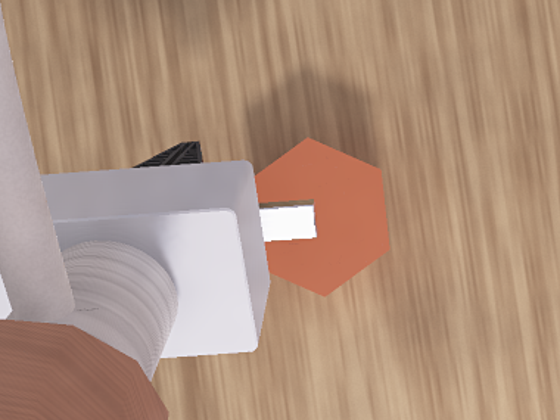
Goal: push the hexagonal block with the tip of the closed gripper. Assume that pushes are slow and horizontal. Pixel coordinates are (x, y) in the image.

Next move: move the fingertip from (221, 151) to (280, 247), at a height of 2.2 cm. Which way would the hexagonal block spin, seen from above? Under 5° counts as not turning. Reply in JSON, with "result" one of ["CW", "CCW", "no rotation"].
{"result": "CCW"}
